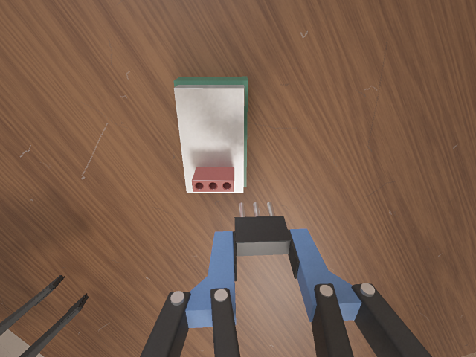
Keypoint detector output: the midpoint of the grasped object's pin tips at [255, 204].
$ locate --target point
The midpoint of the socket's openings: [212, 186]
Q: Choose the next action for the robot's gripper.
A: Tilt the grasped object's tail end 3 deg left and 2 deg closer to the camera, pivoting on its leading end. Shift the grasped object 24.9 mm left and 6.7 mm closer to the camera. Then push it straight in.
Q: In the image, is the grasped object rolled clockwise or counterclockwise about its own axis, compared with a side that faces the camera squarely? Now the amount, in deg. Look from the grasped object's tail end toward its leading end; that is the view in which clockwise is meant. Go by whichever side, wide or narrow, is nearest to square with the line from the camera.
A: 9 deg clockwise
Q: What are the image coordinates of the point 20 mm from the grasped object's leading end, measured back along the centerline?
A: [259, 228]
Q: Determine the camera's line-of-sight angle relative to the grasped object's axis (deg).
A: 38
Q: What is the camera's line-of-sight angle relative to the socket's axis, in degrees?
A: 32
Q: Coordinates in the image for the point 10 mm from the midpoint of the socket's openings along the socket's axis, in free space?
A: [211, 195]
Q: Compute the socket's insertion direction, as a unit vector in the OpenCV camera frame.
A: [0.01, -0.49, 0.87]
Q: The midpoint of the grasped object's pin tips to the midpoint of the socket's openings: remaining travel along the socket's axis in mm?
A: 6.9 mm
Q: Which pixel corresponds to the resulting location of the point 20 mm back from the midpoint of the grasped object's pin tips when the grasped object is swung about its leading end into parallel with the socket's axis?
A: [257, 227]
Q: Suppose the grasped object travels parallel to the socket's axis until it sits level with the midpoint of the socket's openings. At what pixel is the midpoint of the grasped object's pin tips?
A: [255, 197]
